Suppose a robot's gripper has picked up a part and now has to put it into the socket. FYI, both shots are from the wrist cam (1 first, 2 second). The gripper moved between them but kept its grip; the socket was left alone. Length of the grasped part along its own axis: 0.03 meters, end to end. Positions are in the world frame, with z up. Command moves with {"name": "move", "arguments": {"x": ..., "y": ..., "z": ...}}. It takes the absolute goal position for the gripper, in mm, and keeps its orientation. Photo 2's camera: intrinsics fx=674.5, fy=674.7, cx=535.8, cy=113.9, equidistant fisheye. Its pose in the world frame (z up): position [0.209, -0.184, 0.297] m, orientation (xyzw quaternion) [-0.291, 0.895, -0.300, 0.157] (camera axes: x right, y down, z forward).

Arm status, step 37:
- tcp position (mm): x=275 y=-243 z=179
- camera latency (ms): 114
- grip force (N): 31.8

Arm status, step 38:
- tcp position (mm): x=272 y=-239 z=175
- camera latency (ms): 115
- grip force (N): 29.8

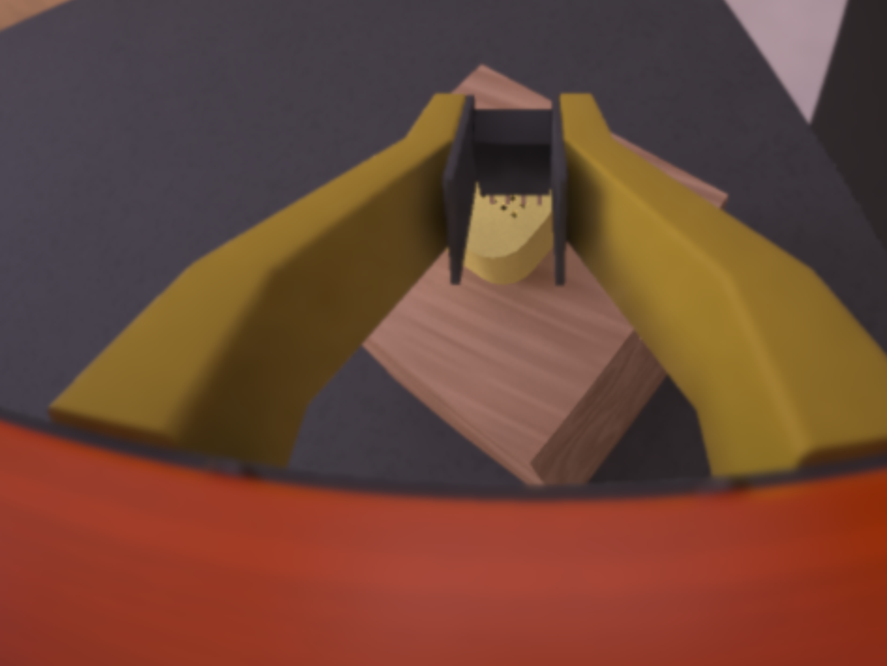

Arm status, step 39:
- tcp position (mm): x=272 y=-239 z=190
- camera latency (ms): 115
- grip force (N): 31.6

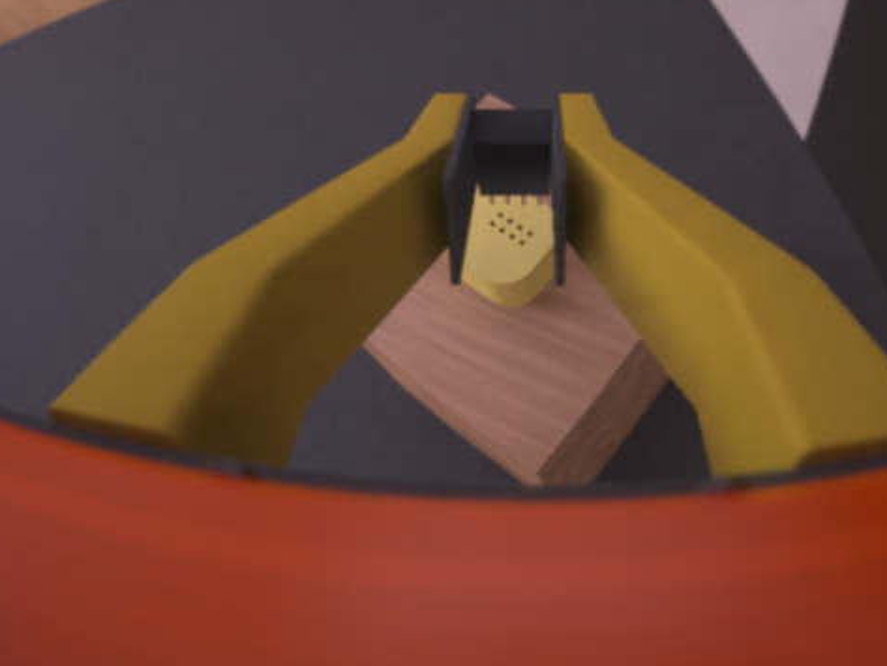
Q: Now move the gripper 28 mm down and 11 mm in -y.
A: {"name": "move", "arguments": {"x": 272, "y": -250, "z": 162}}
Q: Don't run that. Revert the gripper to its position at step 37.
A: {"name": "move", "arguments": {"x": 275, "y": -243, "z": 179}}
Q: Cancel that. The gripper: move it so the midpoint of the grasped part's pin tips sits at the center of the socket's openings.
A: {"name": "move", "arguments": {"x": 283, "y": -243, "z": 157}}
